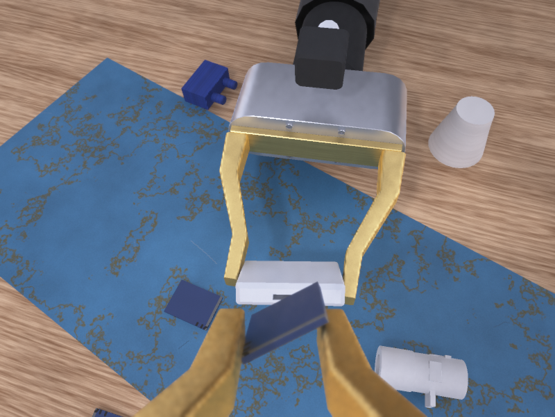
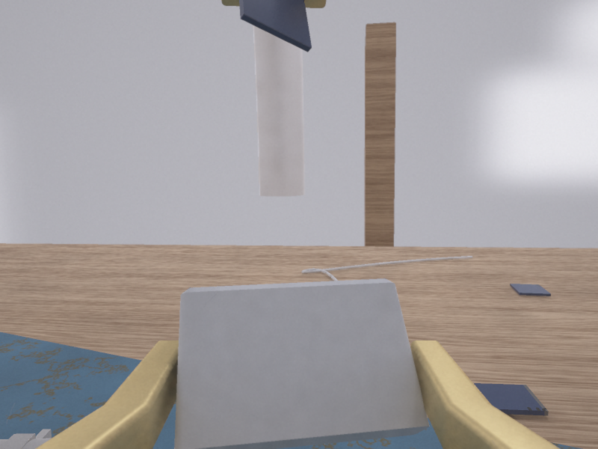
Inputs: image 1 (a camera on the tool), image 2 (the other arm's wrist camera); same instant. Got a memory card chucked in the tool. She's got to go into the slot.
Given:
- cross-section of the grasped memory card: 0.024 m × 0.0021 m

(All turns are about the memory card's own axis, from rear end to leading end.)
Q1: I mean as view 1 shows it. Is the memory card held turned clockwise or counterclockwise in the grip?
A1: counterclockwise
